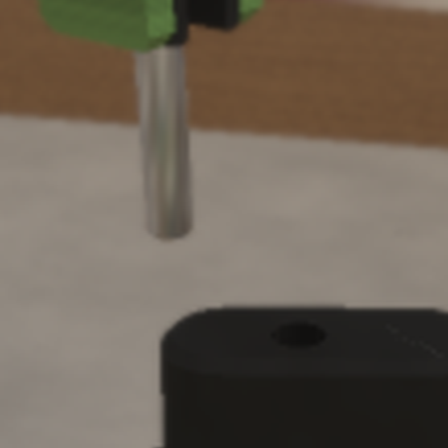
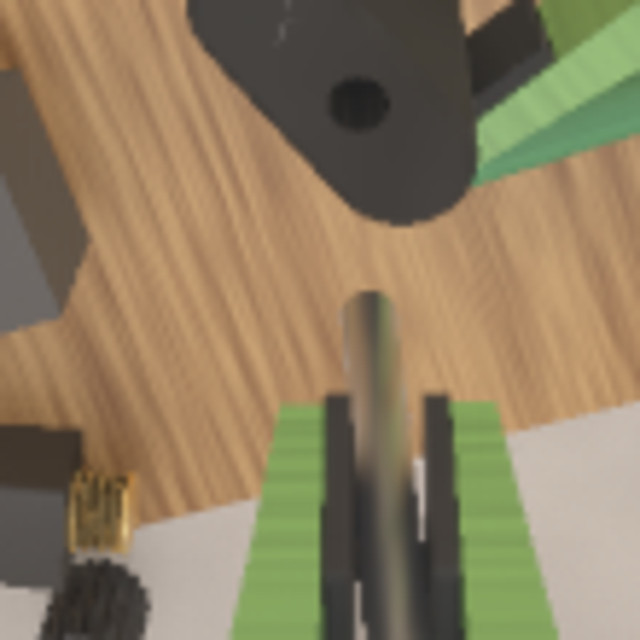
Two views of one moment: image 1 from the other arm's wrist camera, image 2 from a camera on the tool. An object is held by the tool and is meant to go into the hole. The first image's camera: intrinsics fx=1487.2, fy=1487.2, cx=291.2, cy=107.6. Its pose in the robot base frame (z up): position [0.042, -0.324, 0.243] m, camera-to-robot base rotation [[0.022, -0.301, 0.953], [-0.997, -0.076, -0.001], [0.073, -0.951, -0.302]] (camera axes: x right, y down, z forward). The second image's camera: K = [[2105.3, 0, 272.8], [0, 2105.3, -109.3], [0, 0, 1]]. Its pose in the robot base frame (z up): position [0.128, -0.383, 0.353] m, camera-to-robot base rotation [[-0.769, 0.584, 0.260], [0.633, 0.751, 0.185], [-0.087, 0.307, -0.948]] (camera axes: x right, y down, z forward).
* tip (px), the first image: (170, 232)
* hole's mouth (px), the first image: (299, 335)
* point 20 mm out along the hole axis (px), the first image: (298, 156)
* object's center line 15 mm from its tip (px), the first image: (162, 104)
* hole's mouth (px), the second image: (358, 104)
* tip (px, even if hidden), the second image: (368, 311)
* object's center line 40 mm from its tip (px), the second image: (395, 601)
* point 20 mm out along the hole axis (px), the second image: (358, 212)
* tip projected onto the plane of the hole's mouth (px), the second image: (368, 269)
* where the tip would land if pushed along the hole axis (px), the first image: (172, 292)
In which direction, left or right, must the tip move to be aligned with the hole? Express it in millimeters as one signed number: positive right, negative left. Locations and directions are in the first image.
13.7
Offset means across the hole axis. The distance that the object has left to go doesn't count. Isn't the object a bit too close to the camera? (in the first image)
No
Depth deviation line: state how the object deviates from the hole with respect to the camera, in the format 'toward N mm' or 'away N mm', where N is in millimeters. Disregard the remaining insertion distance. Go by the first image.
away 11.3 mm
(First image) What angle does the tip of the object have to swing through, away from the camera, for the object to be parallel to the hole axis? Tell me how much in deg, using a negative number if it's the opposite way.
-2
